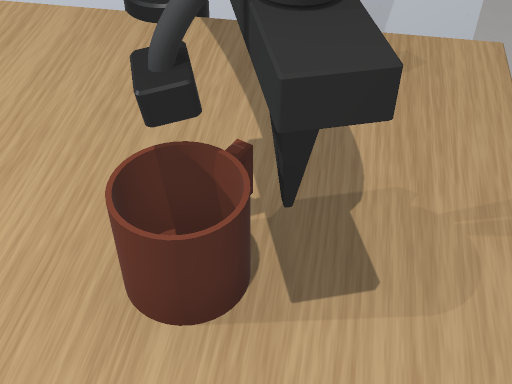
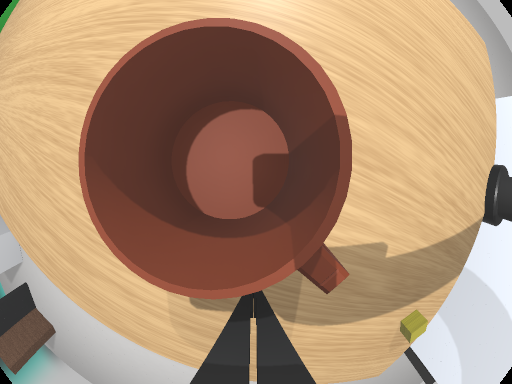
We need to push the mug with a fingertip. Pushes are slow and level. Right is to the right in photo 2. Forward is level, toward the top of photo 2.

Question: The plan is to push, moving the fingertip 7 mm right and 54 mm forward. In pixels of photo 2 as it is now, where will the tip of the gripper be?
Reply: (268, 191)

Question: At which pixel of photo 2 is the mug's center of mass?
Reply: (228, 167)

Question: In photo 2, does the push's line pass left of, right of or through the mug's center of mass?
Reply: Right of it

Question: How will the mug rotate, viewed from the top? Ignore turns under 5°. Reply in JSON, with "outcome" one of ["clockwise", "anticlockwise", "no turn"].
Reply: {"outcome": "anticlockwise"}

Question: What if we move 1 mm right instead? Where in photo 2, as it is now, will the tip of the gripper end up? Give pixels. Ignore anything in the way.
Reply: (255, 289)

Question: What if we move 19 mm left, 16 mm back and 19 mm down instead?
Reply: (225, 290)

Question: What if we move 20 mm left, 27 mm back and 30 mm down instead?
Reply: (226, 293)

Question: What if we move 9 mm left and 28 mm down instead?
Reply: (240, 264)

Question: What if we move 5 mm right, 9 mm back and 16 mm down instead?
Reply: (260, 285)
